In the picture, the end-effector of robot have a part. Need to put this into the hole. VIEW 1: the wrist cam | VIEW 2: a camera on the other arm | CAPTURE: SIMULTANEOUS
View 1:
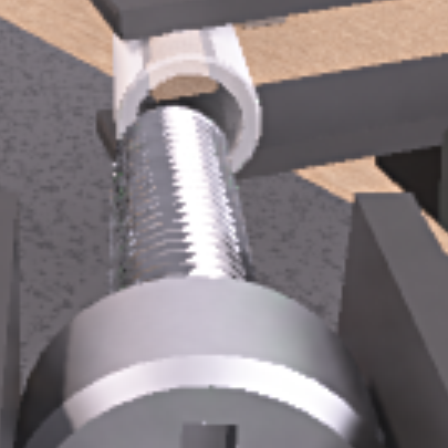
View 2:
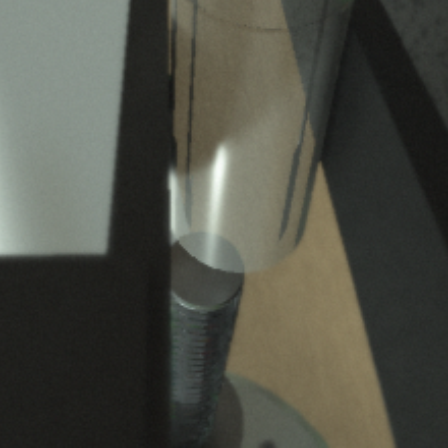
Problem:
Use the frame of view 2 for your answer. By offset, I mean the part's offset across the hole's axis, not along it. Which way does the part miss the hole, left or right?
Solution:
left
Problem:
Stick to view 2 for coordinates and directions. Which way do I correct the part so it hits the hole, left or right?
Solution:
right
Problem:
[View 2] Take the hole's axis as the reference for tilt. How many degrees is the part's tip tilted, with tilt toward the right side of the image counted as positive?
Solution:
2°
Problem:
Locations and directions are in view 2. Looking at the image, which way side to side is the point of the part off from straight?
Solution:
Right
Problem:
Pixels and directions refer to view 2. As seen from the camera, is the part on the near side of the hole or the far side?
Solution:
far
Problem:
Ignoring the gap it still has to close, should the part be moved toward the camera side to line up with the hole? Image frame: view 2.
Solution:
Yes
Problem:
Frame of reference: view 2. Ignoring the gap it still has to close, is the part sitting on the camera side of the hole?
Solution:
No
